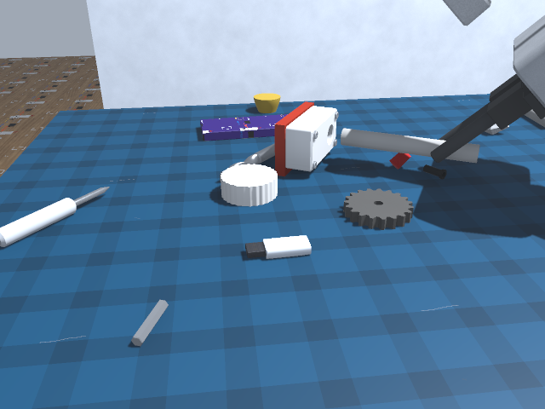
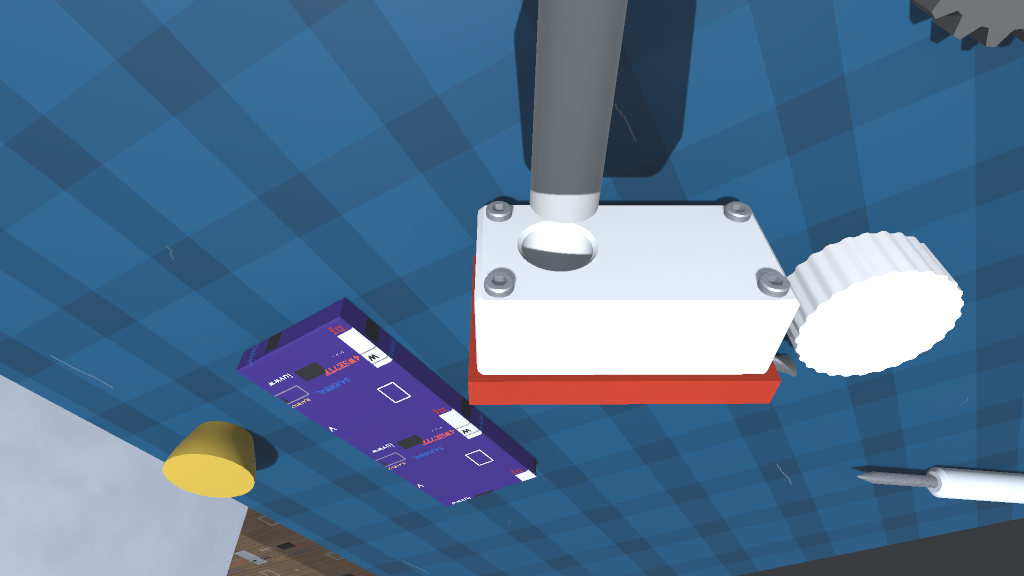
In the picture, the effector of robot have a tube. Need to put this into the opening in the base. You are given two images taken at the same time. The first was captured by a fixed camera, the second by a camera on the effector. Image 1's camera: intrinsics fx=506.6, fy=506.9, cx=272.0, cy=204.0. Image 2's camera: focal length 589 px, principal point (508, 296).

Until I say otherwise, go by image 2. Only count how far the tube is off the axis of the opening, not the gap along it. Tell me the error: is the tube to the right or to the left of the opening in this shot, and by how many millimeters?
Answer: To the right, 0.6 millimeters
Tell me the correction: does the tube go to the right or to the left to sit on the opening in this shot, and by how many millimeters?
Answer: To the left, 0.6 millimeters
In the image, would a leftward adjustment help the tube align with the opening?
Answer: Yes
